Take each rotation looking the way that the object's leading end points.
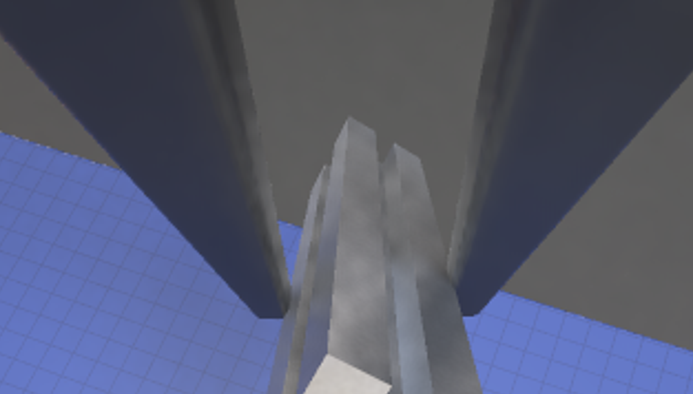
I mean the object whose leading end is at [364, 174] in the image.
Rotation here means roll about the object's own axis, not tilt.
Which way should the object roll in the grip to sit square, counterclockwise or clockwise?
Counterclockwise
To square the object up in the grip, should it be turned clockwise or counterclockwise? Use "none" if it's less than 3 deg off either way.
Counterclockwise
